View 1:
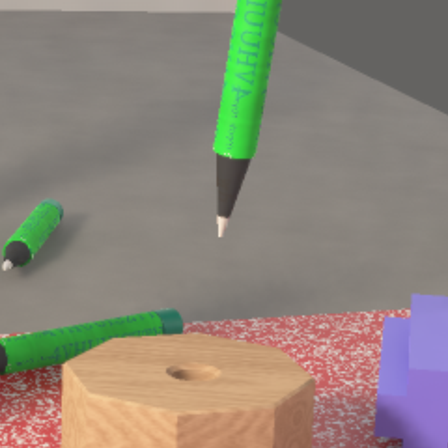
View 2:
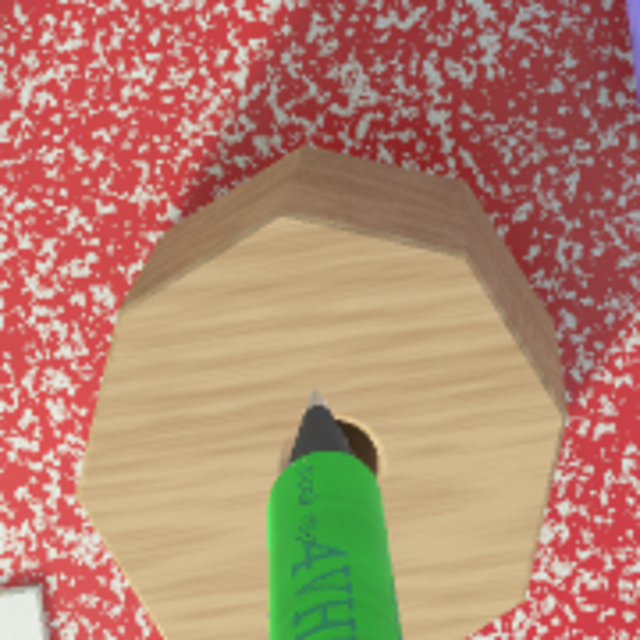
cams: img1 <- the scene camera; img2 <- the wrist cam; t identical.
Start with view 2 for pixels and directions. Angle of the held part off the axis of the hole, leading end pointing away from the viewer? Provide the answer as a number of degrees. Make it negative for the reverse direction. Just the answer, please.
-1

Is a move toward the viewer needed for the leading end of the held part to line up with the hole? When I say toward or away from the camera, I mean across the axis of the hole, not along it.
no

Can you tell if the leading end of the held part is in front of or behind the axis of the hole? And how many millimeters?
26.3 mm in front

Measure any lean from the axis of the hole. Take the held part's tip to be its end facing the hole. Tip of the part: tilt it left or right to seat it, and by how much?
Right by 8°

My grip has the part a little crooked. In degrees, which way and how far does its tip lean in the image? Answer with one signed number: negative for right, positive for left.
8°
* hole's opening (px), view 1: (193,372)
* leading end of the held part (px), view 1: (220,236)
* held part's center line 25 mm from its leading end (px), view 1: (233,160)
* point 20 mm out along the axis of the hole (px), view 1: (195,309)
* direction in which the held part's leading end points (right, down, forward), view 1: [-0.16, 0.93, 0.34]
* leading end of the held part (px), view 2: (315,394)
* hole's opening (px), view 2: (333,468)
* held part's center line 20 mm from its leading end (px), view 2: (321,472)
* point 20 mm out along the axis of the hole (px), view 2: (322,534)
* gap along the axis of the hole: 36.3 mm
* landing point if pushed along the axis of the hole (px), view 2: (336,296)
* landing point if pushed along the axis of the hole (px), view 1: (215,346)

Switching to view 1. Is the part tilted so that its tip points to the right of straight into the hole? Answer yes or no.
no
